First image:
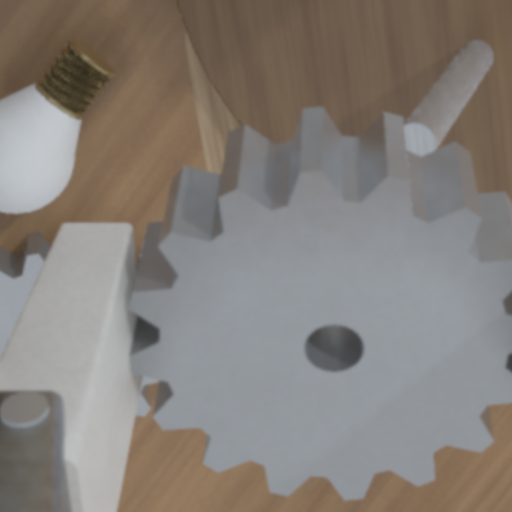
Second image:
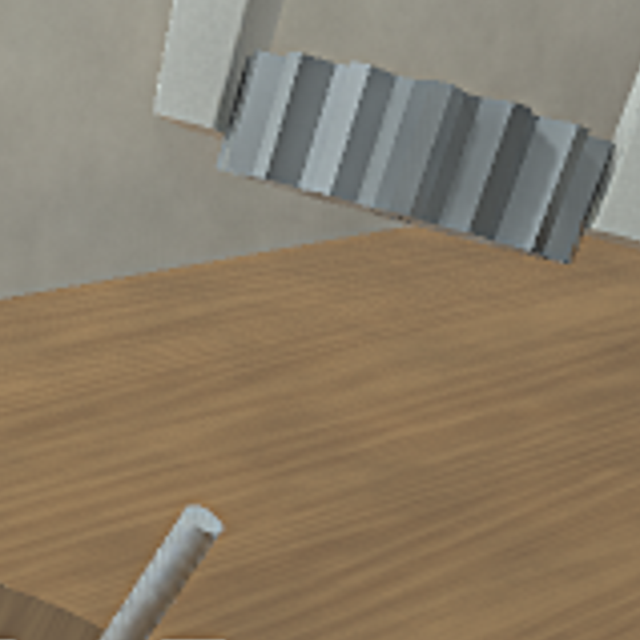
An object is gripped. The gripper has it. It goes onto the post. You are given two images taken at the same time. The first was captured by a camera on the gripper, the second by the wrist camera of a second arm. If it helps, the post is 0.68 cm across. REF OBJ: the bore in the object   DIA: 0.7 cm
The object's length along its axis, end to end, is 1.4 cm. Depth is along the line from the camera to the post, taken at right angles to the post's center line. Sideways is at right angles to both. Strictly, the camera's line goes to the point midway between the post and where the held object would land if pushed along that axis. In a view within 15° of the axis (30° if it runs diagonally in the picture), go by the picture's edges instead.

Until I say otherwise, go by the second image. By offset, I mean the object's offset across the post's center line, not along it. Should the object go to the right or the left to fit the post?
It should go to the right.

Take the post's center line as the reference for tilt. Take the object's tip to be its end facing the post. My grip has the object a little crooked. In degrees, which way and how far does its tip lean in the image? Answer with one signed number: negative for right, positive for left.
-16°

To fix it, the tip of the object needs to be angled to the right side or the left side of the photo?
It needs to be angled to the left side.

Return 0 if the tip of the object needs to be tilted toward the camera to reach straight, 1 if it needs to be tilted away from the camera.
1
